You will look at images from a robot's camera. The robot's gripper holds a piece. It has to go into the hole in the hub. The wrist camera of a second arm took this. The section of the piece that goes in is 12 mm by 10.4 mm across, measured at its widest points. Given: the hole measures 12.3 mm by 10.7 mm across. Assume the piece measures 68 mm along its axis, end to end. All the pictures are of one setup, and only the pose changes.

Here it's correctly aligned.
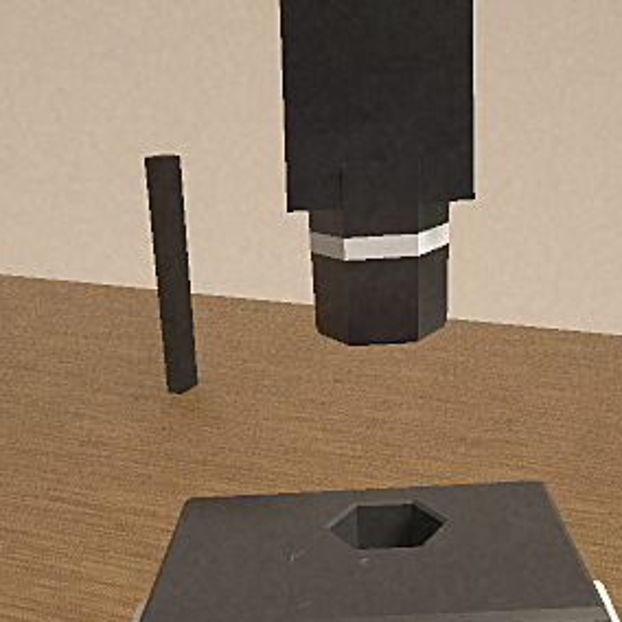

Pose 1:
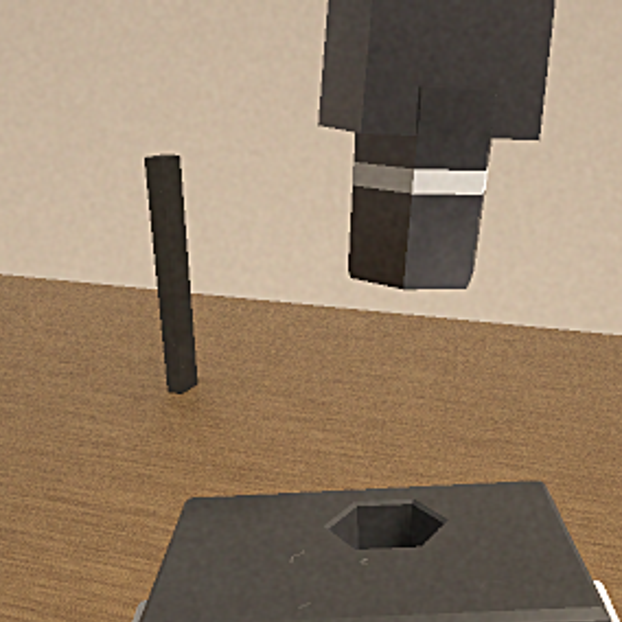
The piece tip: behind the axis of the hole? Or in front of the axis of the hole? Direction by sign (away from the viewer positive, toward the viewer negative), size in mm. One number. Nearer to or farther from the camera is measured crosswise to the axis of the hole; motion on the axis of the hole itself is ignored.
-1
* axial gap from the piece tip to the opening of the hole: 24 mm

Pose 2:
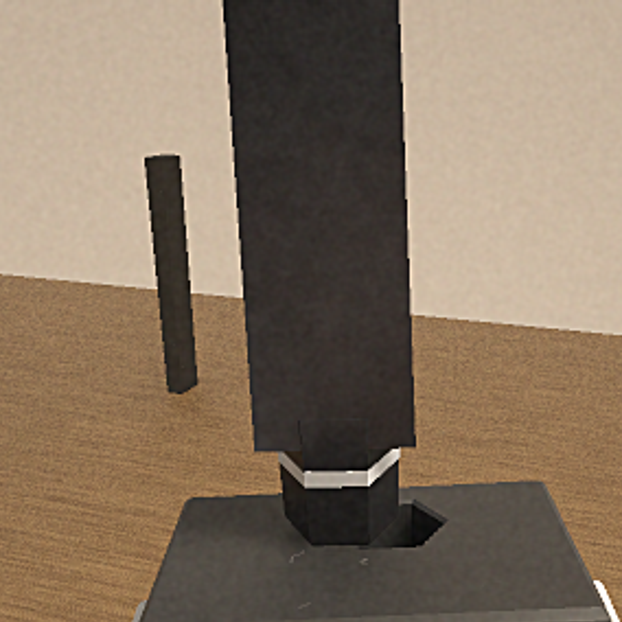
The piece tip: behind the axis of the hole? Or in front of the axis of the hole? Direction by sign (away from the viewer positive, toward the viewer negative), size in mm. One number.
0
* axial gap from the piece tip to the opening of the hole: 1 mm

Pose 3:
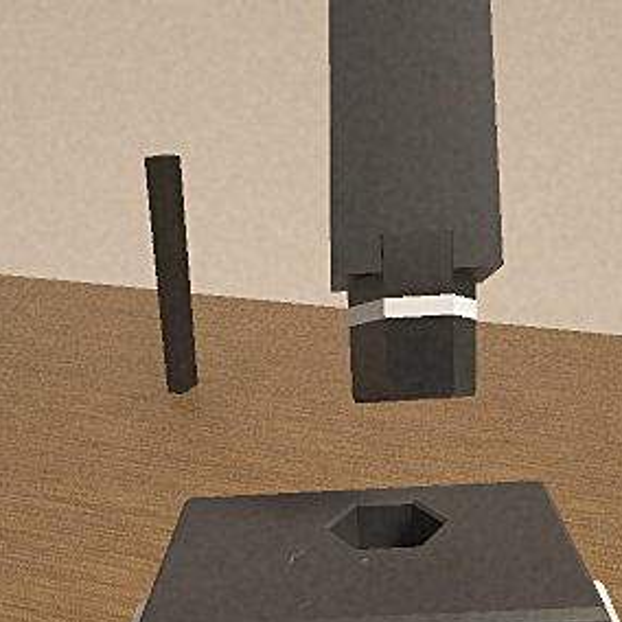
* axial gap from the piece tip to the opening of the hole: 13 mm

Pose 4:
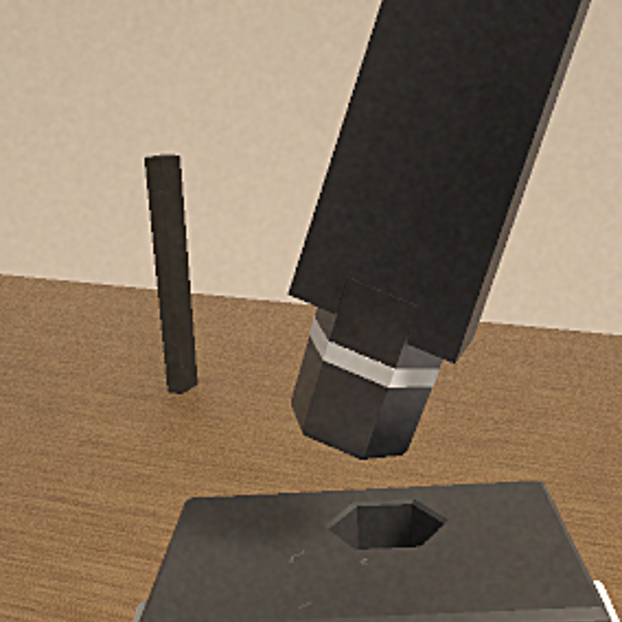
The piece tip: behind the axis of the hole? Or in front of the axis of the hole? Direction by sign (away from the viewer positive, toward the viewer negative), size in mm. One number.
-4
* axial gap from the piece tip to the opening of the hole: 12 mm

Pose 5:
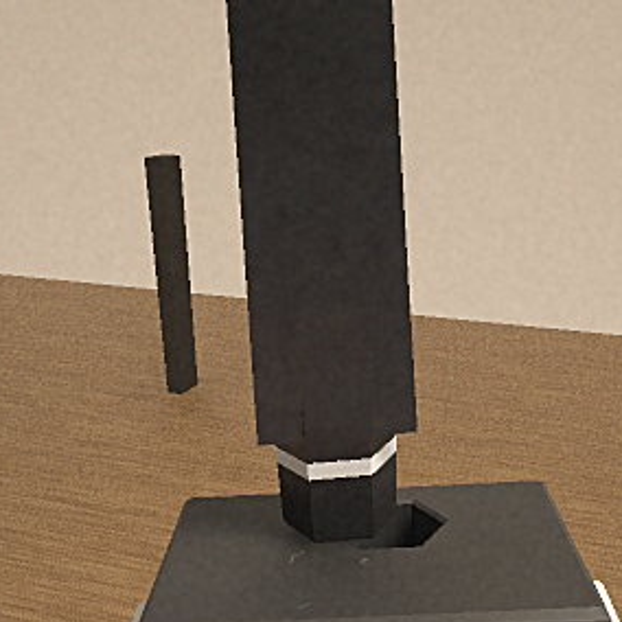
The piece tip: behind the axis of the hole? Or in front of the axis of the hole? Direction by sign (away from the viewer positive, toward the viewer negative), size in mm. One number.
0
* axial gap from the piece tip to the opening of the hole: 1 mm

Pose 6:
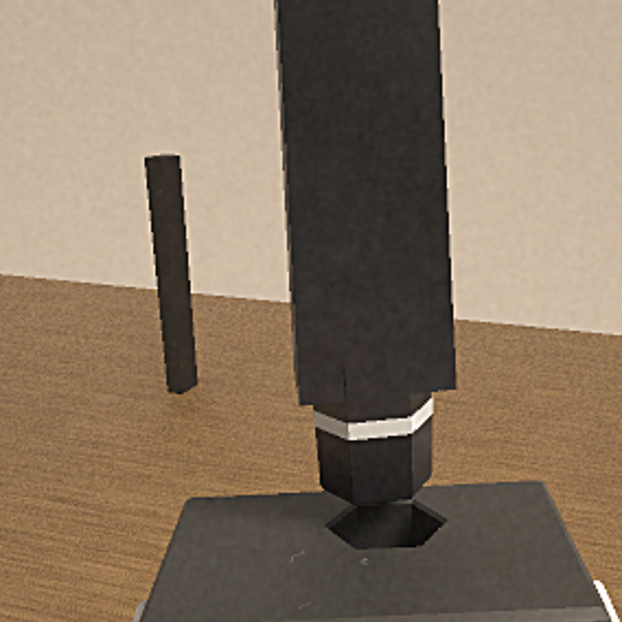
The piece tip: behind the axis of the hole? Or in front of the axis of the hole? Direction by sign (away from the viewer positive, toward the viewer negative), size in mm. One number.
3
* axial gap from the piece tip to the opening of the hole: 3 mm

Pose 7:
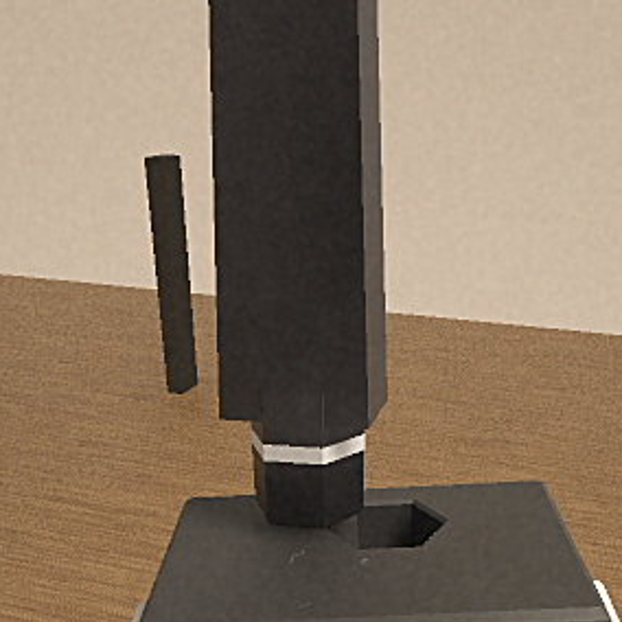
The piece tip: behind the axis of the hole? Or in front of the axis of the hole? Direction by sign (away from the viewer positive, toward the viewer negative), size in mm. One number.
3
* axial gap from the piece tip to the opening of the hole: 1 mm
